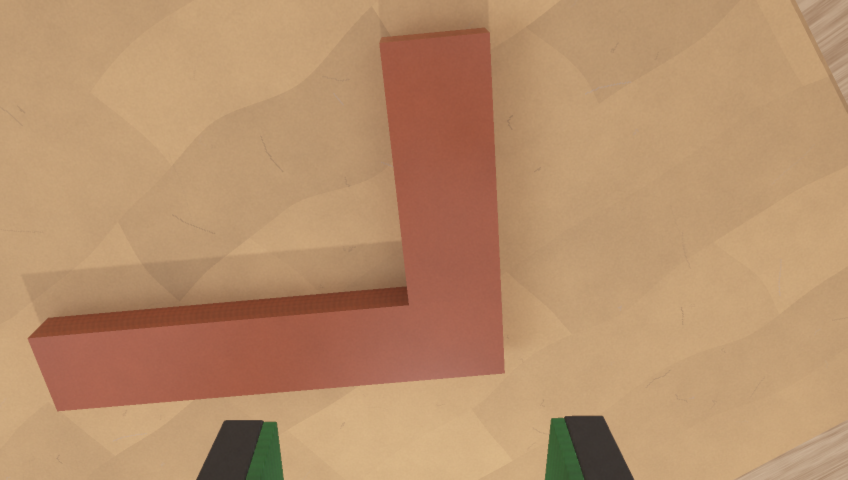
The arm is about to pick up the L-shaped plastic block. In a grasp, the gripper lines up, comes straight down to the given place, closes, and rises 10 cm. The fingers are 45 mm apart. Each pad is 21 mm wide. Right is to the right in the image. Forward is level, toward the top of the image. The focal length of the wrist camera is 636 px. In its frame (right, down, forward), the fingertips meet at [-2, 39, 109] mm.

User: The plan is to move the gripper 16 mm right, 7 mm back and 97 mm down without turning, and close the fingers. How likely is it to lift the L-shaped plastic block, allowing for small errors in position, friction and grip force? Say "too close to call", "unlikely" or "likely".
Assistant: likely

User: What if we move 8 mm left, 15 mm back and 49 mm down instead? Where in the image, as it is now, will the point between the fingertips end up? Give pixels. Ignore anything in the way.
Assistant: [381, 369]
